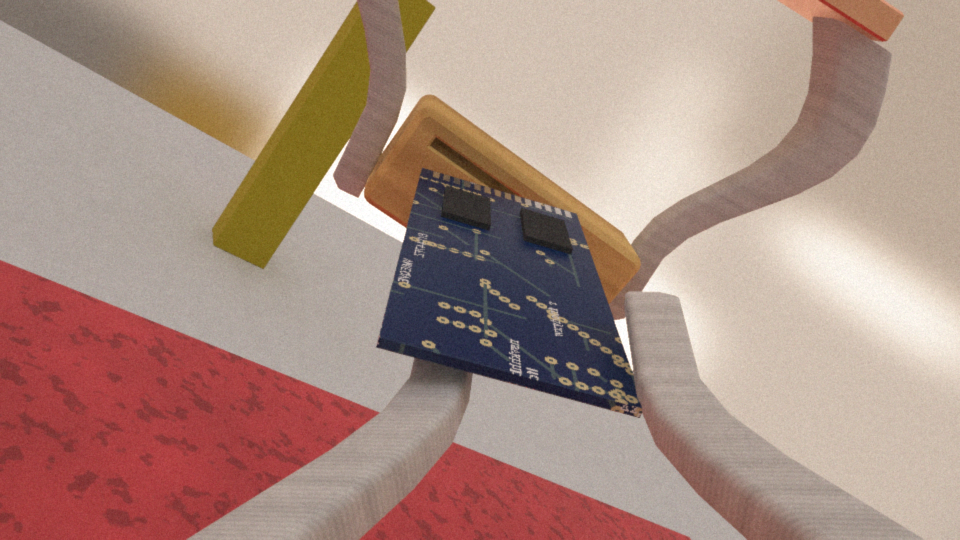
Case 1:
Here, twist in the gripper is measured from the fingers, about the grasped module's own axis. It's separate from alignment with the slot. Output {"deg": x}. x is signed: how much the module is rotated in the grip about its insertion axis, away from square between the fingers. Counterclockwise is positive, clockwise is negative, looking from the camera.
{"deg": -20}
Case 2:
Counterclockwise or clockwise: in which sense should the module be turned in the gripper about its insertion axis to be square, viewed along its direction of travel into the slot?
Counterclockwise
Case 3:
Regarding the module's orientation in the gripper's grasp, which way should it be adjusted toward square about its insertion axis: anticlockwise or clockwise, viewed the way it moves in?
Anticlockwise
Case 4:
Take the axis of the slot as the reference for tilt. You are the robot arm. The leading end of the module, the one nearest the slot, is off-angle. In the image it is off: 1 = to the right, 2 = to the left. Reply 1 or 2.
1
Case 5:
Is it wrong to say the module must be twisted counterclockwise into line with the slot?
Yes
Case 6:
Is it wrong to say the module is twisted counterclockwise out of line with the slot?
No
